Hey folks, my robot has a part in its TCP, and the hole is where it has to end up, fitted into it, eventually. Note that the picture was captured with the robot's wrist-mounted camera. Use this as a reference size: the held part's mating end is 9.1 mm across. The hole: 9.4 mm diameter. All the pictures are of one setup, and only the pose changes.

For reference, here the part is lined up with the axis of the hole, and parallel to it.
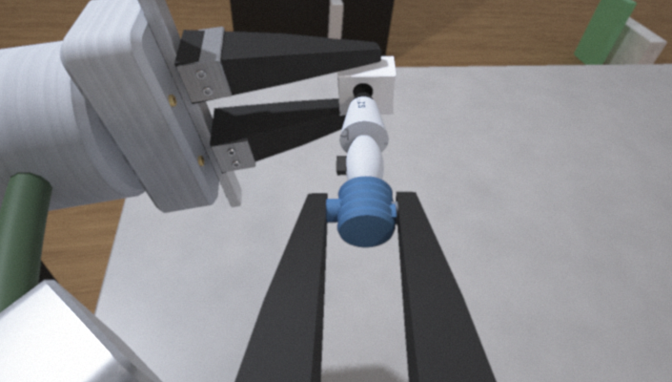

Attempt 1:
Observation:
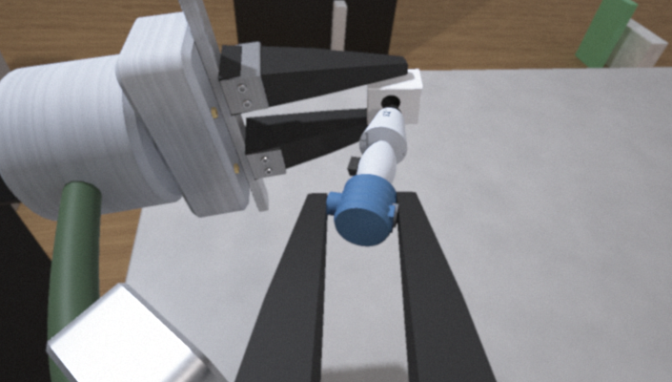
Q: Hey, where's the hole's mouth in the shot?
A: (390, 103)

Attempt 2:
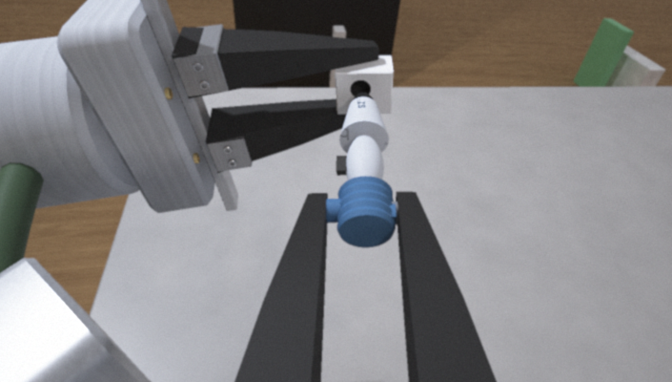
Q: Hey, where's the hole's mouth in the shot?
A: (360, 89)

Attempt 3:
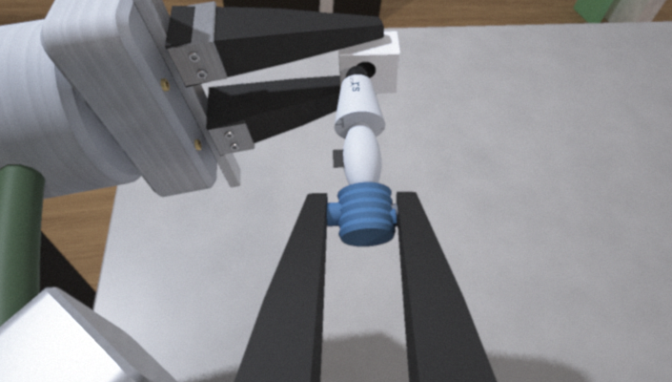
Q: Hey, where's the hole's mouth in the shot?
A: (365, 70)
